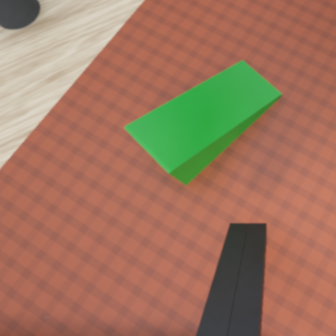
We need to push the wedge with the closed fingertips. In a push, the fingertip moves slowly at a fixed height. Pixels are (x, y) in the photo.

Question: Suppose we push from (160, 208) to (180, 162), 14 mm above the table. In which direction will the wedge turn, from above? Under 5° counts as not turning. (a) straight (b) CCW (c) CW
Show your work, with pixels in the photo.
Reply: In the photo, it goes mostly up.
The center of mass is at (199, 126). Projected to the push's height, it's at (197, 122).
The push's line passes through the center of mass.
Pushing up, through the center of mass, slides it with almost no turn.
Answer: a
